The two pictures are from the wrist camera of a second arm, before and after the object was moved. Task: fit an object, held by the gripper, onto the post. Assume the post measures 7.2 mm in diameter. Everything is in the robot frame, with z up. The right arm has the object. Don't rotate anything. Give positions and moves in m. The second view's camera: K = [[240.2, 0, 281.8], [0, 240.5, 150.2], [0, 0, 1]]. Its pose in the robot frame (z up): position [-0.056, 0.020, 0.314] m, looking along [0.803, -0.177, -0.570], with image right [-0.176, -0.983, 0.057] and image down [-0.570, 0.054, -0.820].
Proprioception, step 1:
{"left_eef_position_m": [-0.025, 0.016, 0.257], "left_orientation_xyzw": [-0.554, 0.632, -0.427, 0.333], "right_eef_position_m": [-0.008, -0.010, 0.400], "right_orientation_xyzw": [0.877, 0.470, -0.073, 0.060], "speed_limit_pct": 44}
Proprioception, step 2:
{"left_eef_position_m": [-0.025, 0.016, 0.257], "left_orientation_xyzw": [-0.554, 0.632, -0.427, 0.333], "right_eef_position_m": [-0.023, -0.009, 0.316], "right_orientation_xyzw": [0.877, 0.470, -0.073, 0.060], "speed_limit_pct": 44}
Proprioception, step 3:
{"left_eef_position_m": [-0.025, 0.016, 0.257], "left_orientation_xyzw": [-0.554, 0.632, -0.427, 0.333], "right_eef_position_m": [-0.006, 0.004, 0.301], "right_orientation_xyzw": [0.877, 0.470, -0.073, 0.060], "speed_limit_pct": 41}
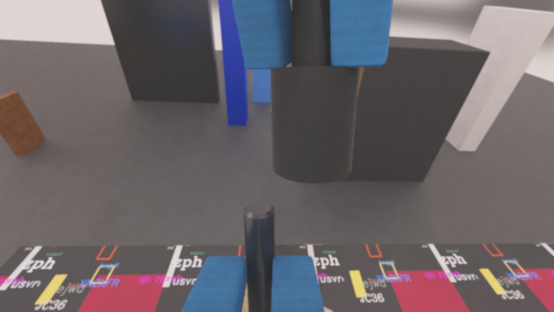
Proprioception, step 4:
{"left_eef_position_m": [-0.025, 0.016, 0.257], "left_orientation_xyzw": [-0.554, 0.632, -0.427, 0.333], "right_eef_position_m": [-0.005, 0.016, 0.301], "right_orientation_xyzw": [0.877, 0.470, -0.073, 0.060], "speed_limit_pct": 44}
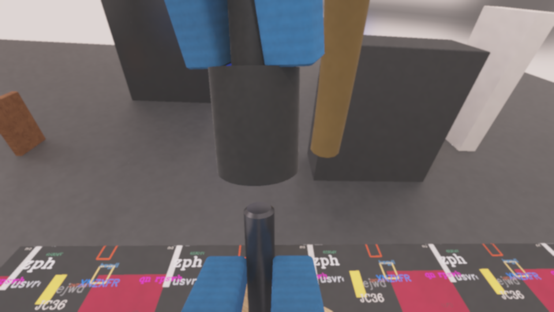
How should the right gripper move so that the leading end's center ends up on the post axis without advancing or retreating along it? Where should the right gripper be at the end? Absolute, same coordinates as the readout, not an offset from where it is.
[-0.009, 0.016, 0.302]

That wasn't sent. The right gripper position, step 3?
[-0.006, 0.004, 0.301]
